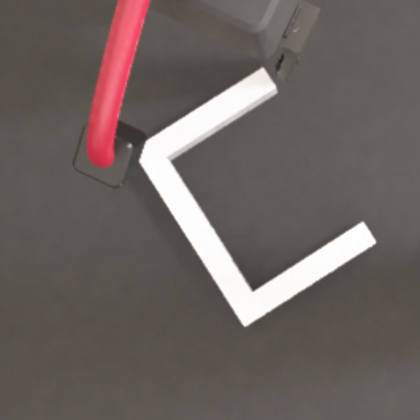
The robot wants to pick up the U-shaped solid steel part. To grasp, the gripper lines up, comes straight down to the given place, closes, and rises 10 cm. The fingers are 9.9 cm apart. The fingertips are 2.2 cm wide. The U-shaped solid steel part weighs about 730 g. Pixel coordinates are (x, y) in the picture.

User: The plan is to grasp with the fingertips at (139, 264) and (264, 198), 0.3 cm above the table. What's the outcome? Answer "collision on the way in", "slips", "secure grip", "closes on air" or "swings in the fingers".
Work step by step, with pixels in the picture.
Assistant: Way in: clear.
The fingers overlap it by 1.5 cm from their tips.
Width at the pads: 1.7 cm
Once gripped, the pads press on it head-on.
Weight: about 730 g
Center of mass: (236, 209), 3.0 cm horizontally from the middle of where it's gripped
The pads can hold that.
Answer: secure grip
